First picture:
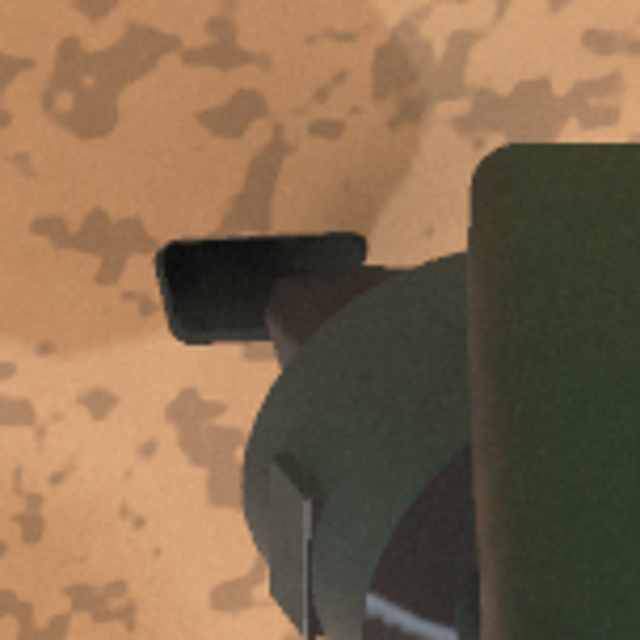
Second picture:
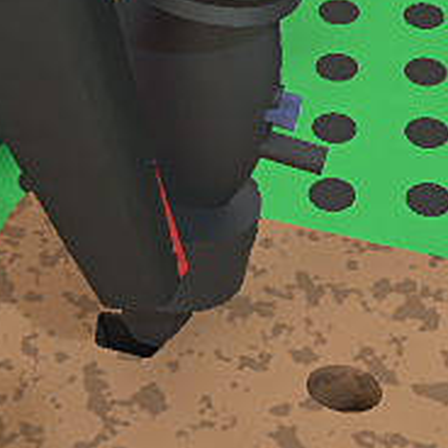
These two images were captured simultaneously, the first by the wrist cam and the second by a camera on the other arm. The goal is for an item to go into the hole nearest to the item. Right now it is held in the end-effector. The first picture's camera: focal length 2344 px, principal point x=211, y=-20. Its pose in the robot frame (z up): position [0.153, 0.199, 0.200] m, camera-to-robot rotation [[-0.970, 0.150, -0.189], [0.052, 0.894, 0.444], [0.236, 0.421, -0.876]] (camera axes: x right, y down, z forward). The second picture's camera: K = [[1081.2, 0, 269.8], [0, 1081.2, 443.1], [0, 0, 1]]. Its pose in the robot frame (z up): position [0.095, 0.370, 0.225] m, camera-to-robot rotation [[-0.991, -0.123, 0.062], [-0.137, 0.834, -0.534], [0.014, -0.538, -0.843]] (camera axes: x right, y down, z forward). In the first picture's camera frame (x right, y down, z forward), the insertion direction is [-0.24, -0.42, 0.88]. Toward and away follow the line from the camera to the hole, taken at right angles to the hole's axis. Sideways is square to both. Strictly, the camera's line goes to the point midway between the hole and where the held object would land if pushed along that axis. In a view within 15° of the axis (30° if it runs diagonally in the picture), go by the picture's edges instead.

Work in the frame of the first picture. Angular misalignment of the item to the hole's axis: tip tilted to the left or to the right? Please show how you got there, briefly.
Tip at x=317, y=293
10 mm back along its center line: x=400, y=374
If it were straight, that would be at x=370, y=398
The difference has a component of 36.9 px to the right
At about 19.47 px/mm, that's 36.9 / 19.47 = 1.9 mm
Its back end leans asin(1.9 / 10) = 11° that way, so its tip points to the left
So: Left

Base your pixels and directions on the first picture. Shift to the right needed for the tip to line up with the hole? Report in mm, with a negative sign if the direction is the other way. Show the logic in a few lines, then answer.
Tip at x=317, y=293, hole at x=258, y=289
Gap along the axis ≈ 0.6 mm
Pushed straight in, it lands at x=314, y=287
Its miss has a component of 50.6 px to the right
Scale that way ≈ 18.15 px/mm
Offset = 50.6 / 18.15 = 2.8 mm
So: -2.8

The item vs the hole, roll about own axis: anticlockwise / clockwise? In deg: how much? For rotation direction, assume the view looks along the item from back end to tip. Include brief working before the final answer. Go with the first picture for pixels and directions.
Across its tip, its midline runs from x=274, y=301 to x=359, y=285
Matched to the hole, that would run from x=274, y=299 to x=359, y=287
So it's rolled about 4° anticlockwise
So: Anticlockwise, 4°

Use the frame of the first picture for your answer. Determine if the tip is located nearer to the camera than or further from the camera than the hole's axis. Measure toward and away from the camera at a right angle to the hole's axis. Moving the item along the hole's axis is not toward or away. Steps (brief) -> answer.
The first picture: tip at x=317, y=293, hole at x=258, y=289
The second picture: tip at x=149, y=337, hole at x=130, y=335
Let g be the gap along the axis, d the offset away from the first picture's camera, and s the offset to the right in the first picture
s ≈ 2.8 mm
In the first picture it looks 1.6 mm out along the axis: 0.59 g + 0.81 d - 0.01 s = 1.6
In the second picture it looks -0.8 mm out along the axis: 0.63 g - 0.78 d + 0.01 s = -0.8
Solving: g = 0.6 mm, d = 1.6 mm
So: Further
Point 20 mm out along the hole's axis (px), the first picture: x=365, y=515
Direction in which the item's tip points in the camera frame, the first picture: [-0.39, -0.30, 0.87]
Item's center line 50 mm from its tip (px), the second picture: x=194, y=47
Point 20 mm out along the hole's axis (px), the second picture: x=116, y=244
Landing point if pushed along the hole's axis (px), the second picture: x=149, y=340

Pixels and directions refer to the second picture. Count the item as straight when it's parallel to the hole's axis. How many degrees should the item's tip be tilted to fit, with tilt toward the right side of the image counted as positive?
11°

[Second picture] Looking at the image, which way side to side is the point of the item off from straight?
Left
